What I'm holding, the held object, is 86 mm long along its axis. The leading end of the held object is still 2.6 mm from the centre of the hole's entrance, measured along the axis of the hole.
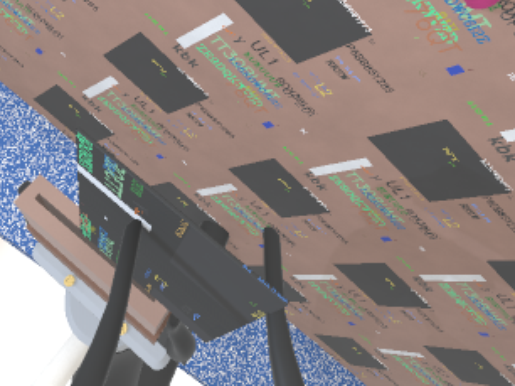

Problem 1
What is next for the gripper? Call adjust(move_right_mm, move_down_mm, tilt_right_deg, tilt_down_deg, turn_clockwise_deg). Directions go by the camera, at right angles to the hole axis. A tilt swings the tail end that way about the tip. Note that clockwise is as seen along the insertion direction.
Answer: adjust(-17.8, -11.5, -5, 1, 0)
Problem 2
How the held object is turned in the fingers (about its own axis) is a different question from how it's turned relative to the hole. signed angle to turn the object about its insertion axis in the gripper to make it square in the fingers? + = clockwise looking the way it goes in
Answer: -32°
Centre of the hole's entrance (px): (93, 245)
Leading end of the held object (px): (141, 284)
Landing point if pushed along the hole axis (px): (141, 285)
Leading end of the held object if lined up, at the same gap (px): (93, 243)
